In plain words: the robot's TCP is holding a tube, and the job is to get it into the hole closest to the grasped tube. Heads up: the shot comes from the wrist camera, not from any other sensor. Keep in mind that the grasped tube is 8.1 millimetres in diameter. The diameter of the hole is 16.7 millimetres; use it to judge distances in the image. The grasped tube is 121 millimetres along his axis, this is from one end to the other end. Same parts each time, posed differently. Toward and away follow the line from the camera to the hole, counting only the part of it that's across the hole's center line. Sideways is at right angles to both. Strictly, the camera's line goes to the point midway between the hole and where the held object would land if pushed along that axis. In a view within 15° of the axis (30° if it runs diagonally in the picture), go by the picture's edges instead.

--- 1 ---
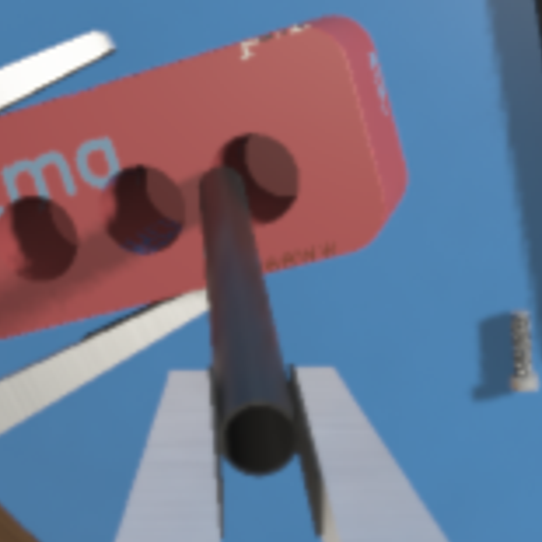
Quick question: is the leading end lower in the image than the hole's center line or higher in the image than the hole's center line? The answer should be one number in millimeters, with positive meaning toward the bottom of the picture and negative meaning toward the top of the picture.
1.5
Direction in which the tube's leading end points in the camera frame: [-0.03, -0.34, 0.94]

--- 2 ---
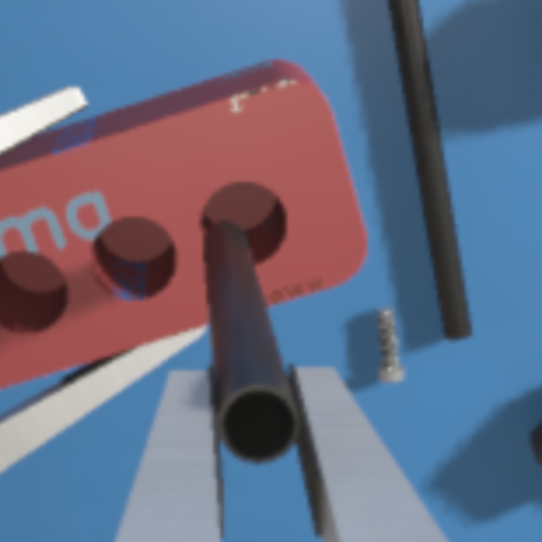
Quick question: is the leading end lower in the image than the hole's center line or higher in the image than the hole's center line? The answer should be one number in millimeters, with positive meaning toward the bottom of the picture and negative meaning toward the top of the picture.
0.5
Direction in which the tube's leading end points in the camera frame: [-0.02, -0.24, 0.97]

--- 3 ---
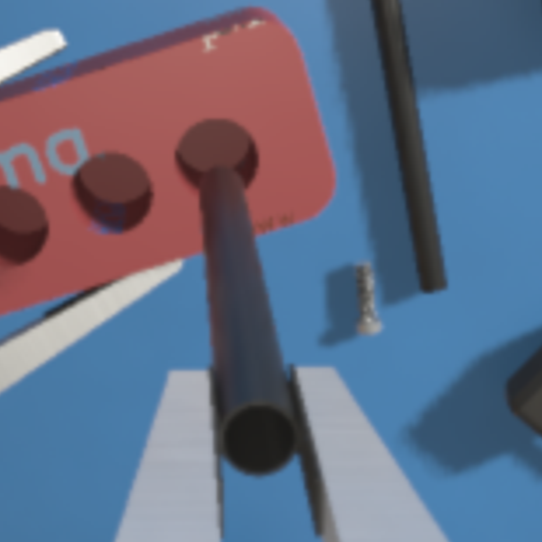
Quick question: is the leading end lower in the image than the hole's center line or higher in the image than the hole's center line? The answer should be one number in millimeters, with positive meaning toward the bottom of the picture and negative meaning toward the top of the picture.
0.0
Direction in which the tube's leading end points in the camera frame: [-0.03, -0.34, 0.94]

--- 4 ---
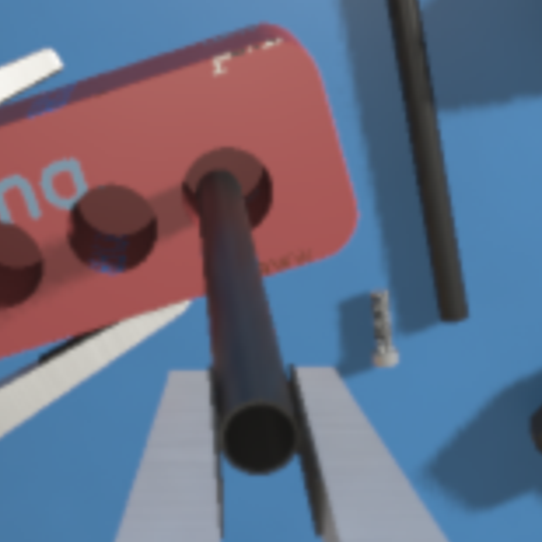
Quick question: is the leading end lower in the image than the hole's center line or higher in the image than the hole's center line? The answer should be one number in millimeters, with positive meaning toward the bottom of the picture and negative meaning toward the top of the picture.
-0.6
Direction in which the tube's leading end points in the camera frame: [-0.03, -0.33, 0.94]

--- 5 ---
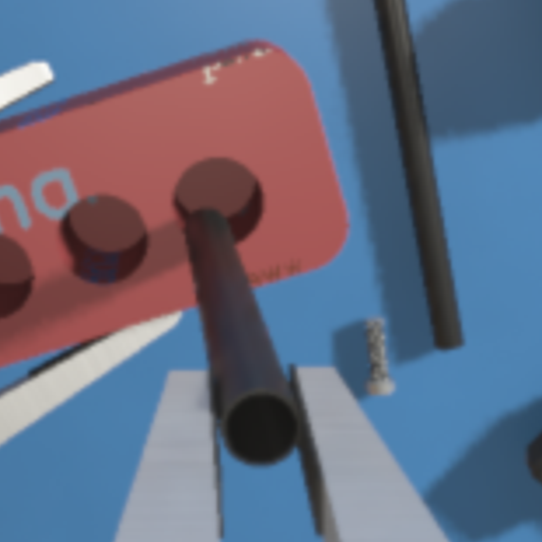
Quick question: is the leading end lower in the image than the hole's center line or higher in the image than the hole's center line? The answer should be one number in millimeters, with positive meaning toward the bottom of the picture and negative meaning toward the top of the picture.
4.7
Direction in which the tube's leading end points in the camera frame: [-0.05, -0.27, 0.96]

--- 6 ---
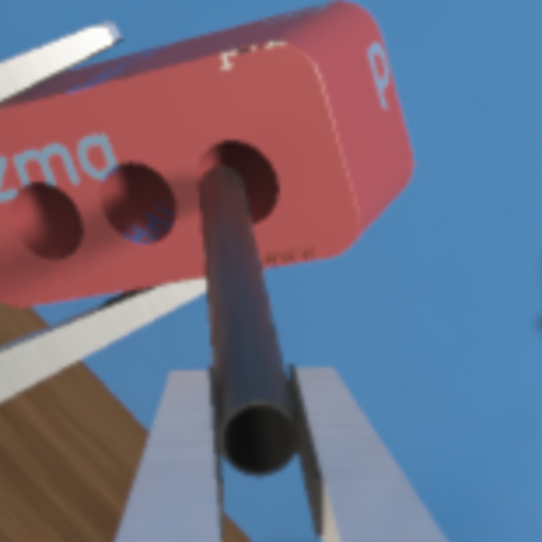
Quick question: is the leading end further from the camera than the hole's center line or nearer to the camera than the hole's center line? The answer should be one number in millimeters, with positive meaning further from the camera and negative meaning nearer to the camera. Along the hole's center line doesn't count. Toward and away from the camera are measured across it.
-1.3
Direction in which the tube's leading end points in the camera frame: [-0.03, -0.34, 0.94]
